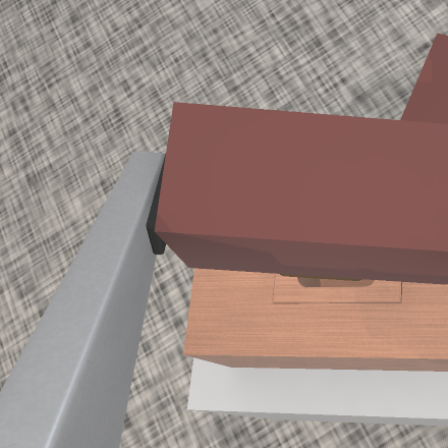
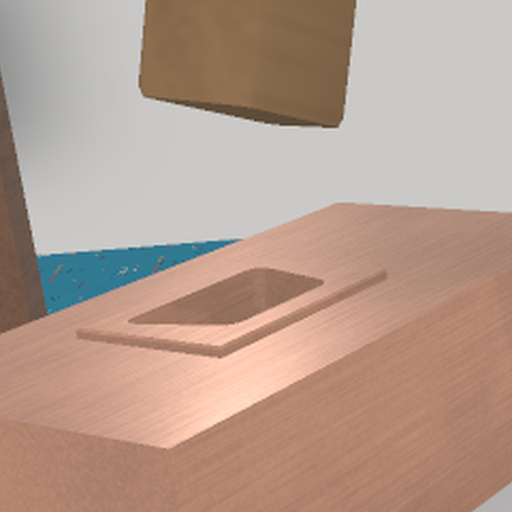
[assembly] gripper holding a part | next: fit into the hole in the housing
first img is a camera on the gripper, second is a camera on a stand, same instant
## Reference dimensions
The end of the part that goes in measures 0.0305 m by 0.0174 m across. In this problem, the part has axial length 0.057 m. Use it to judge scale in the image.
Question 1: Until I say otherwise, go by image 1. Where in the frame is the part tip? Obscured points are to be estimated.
(323, 247)
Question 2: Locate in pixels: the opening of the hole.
(337, 258)
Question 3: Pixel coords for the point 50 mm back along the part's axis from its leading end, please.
(324, 189)
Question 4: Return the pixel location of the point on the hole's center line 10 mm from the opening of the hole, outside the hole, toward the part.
(327, 249)
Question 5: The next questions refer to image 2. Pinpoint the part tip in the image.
(251, 114)
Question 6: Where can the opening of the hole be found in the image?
(236, 297)
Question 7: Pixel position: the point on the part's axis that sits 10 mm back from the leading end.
(258, 41)
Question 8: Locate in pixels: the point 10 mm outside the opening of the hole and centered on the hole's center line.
(227, 231)
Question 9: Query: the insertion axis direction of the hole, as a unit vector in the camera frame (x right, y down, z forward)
[0.08, 0.91, 0.40]
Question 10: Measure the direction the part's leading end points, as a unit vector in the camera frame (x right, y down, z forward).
[-0.12, 0.98, 0.17]
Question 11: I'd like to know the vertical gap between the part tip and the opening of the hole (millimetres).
26.1 mm
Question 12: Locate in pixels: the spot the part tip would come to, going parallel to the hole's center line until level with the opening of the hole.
(274, 292)
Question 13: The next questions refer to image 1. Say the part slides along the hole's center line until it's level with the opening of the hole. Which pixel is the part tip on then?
(349, 271)
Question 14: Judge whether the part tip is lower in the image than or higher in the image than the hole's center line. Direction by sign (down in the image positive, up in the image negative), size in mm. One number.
4.1
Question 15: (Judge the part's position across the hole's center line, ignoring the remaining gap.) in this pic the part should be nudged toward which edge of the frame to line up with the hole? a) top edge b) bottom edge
a
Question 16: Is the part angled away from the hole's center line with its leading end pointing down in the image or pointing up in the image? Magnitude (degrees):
Up, 3°
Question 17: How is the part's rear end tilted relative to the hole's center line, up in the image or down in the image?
Down
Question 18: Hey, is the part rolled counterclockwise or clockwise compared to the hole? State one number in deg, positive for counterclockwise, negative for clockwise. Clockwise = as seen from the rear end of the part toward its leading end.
-1
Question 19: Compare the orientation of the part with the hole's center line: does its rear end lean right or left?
Right
